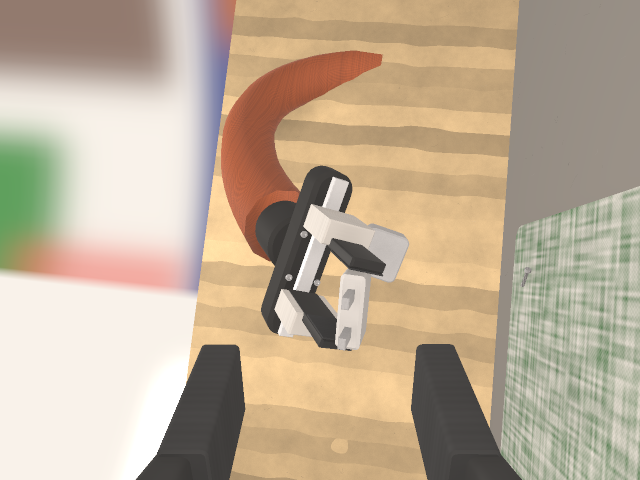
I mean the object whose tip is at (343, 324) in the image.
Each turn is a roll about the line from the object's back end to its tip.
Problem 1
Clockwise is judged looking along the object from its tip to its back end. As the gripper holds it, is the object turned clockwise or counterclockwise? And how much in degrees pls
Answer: counterclockwise, 15.4°

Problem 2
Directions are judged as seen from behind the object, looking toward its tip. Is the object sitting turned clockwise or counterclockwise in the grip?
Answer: clockwise
